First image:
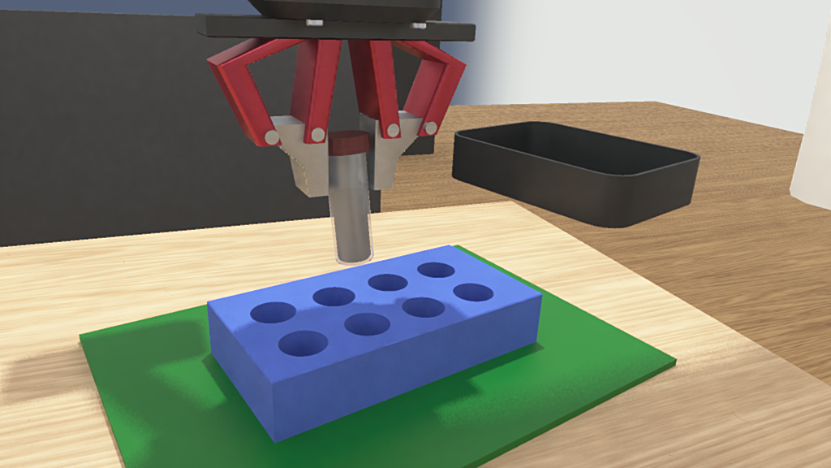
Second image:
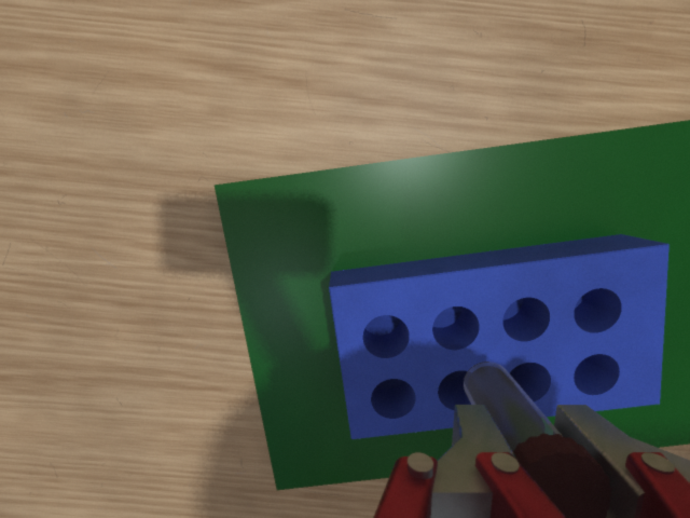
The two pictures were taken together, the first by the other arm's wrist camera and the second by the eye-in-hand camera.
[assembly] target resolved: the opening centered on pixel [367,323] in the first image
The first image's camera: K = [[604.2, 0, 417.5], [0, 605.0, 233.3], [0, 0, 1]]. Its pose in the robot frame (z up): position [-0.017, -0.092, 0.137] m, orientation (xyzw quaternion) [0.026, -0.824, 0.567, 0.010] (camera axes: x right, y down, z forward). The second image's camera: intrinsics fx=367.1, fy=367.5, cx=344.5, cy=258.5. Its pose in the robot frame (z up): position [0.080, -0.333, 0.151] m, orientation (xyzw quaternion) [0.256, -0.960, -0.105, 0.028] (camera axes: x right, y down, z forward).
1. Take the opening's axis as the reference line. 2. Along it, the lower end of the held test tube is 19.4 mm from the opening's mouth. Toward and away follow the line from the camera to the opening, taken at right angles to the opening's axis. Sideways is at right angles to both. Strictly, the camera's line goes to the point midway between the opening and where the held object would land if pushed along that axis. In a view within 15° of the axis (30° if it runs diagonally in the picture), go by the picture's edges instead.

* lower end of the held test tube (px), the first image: (354, 259)
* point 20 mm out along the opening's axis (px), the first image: (368, 274)
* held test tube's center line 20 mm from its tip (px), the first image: (350, 208)
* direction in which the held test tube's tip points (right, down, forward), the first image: [0.06, 0.95, 0.32]
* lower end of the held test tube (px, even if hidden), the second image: (486, 382)
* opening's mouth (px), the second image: (460, 391)
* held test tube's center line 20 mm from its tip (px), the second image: (509, 417)
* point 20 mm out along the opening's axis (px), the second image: (479, 425)
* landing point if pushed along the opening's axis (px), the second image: (466, 353)
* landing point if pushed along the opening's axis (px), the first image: (354, 305)

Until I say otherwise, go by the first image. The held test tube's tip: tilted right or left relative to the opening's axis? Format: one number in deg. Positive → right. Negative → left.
6

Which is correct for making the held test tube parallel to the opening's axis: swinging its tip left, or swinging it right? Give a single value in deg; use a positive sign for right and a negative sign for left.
-6

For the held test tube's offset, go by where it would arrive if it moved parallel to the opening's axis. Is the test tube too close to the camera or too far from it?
Too far

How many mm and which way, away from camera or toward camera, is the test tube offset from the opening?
14.5 mm away from the camera.

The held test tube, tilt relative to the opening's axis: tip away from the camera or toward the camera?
toward

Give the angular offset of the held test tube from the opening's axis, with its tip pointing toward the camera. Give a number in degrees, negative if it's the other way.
3

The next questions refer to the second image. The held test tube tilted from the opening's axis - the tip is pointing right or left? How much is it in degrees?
1 degree right
